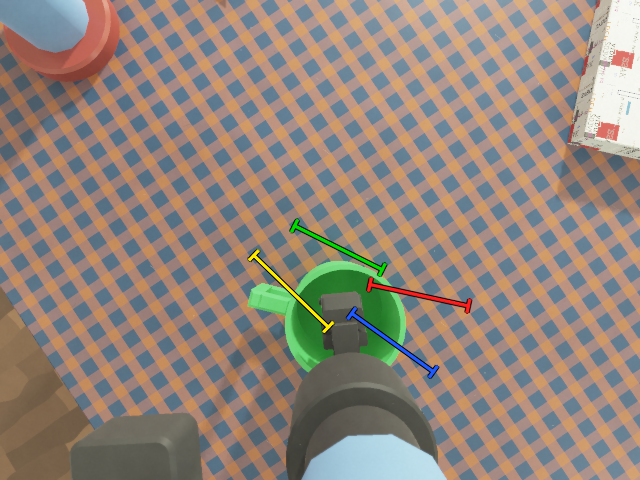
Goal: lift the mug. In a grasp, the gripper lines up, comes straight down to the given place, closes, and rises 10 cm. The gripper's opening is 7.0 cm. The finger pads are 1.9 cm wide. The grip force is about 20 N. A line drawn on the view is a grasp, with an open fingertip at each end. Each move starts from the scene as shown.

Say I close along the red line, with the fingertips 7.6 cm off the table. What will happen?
A finger hits the mug on the way in.

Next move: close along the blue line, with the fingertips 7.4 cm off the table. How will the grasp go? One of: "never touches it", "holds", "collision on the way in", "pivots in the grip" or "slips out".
holds

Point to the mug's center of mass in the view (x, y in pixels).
(333, 311)
